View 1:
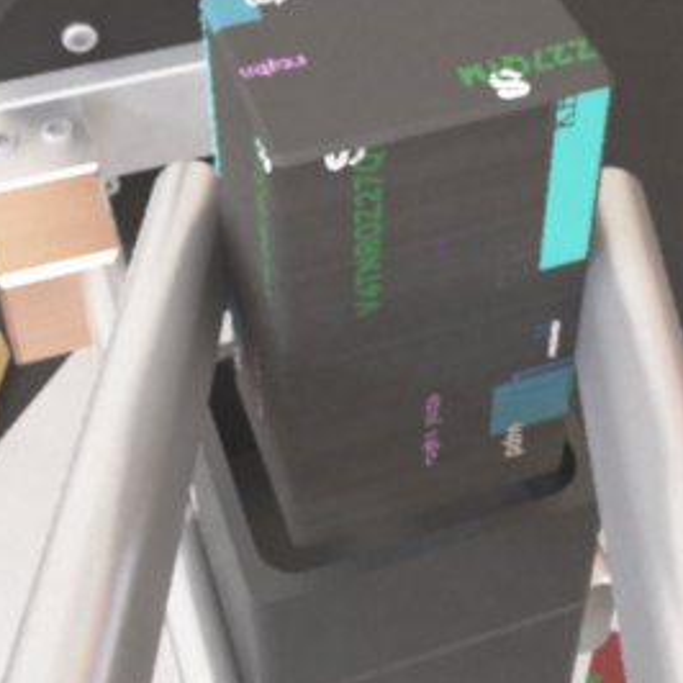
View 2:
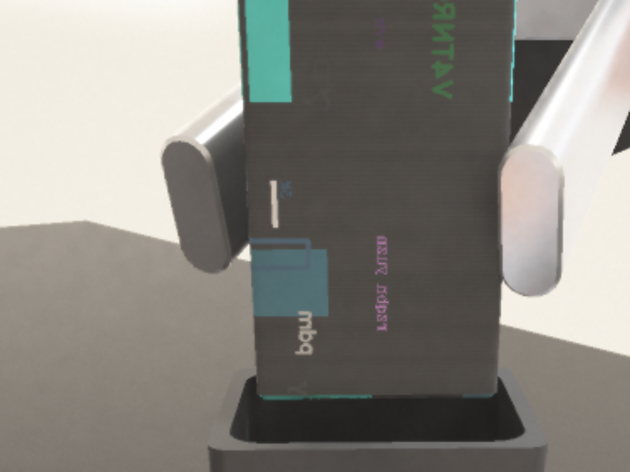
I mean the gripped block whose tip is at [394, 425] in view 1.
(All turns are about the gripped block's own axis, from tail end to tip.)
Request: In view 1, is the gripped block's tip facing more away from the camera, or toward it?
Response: Away

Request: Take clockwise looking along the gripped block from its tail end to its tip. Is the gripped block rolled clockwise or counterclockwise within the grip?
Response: Counterclockwise

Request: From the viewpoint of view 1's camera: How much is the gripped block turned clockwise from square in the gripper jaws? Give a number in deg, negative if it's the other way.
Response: -21

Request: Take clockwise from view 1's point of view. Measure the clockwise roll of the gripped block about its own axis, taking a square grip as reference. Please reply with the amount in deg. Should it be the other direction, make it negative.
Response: -21
